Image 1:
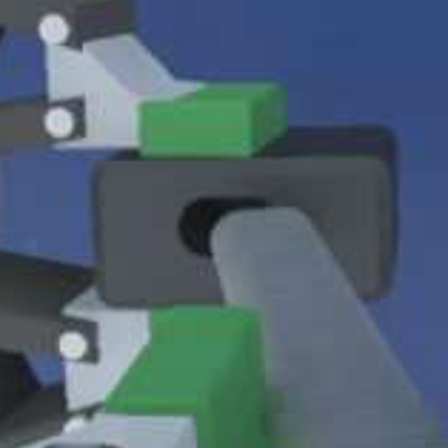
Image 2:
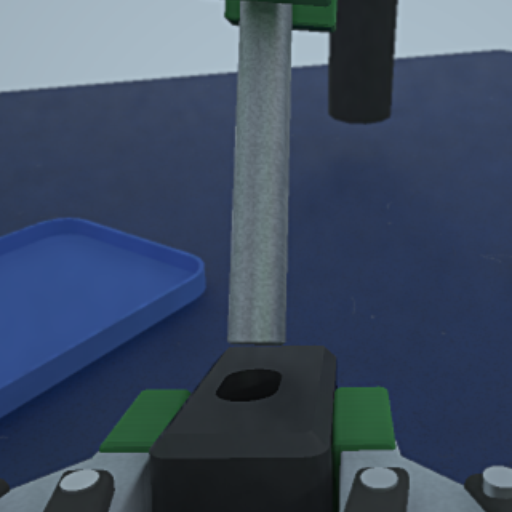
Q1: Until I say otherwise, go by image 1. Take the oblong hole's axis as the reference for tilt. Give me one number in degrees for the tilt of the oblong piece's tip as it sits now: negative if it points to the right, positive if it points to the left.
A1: +16°
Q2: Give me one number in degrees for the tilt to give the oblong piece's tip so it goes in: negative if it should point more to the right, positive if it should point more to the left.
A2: -16°
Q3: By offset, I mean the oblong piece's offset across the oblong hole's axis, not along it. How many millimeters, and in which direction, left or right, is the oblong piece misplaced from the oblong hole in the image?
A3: 6.1 mm, right
